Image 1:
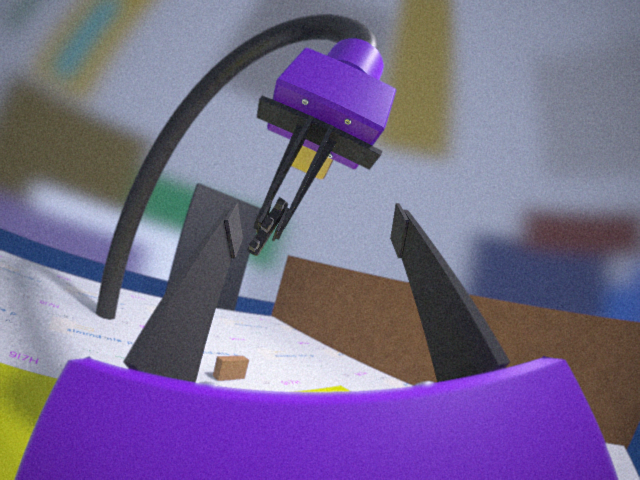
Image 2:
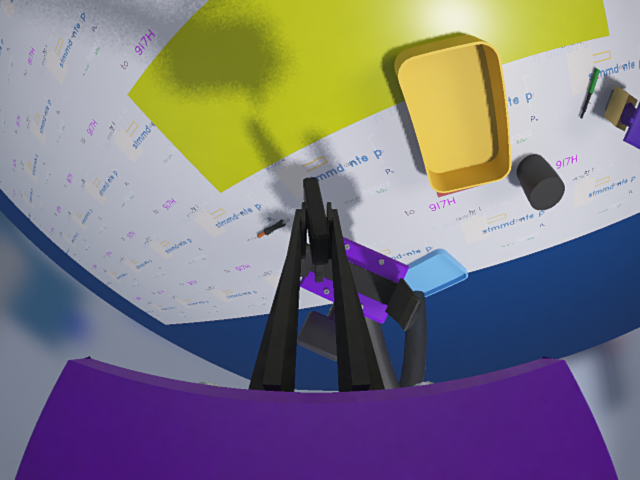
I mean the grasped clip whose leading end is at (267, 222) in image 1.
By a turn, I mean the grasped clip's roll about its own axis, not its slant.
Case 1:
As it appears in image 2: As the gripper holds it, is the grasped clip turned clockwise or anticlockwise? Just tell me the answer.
Anticlockwise
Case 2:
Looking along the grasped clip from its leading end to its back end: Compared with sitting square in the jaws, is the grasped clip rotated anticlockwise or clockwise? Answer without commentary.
Clockwise
